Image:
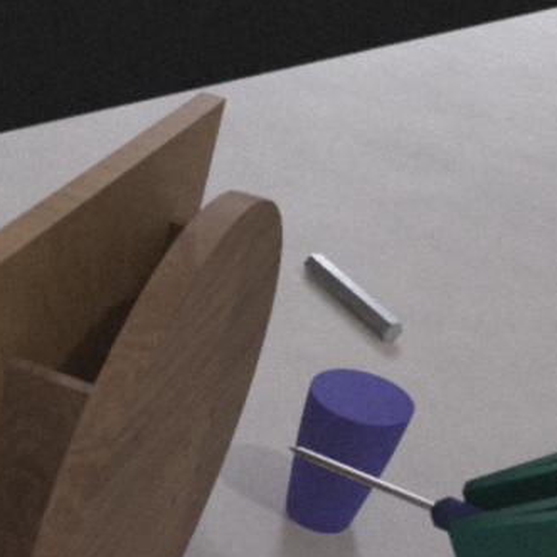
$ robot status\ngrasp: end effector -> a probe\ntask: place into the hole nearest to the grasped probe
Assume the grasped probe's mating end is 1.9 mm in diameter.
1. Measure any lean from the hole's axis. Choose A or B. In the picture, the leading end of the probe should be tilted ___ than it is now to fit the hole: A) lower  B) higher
A

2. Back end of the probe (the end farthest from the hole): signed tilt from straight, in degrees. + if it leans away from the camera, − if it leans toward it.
-18°

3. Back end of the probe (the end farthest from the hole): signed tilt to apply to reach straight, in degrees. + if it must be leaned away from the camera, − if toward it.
18°

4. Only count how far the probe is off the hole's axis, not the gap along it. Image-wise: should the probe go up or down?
Up

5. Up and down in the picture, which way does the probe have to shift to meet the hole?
Up
